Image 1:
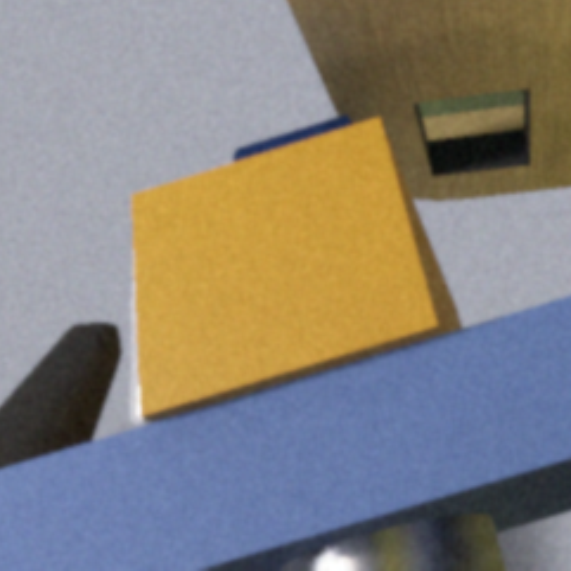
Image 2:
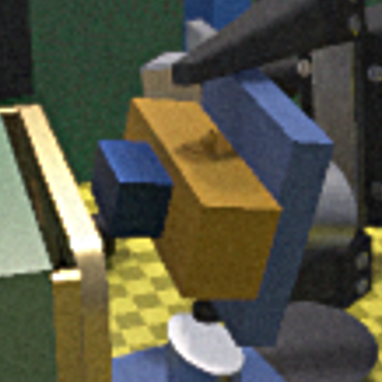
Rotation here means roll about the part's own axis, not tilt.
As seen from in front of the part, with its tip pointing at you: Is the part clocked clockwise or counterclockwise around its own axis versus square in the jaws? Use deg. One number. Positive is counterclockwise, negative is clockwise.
-12.1
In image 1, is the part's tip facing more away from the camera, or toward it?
away
